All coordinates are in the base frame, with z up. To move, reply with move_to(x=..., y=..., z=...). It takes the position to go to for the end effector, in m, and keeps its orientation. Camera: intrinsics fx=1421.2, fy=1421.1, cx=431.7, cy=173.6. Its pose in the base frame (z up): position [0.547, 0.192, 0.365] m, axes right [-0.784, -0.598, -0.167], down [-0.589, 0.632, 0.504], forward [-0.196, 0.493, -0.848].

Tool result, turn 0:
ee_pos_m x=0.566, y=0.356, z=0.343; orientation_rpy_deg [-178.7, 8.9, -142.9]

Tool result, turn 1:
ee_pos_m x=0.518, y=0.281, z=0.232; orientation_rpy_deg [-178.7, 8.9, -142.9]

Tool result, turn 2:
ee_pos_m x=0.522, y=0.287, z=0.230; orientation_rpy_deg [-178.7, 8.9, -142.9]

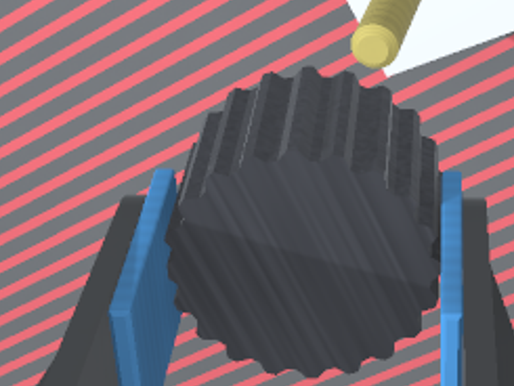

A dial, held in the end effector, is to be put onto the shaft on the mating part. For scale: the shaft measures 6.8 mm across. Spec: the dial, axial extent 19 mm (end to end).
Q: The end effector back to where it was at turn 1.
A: move_to(x=0.518, y=0.281, z=0.232)
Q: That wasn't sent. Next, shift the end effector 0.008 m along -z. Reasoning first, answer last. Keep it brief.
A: Now at x=0.522, y=0.287, z=0.230
Move by x=0.000, y=0.000, z=-0.008
x: 0.522 + 0.000 = 0.522
y: 0.287 + 0.000 = 0.287
z: 0.230 - 0.008 = 0.222
Answer: move_to(x=0.522, y=0.287, z=0.222)
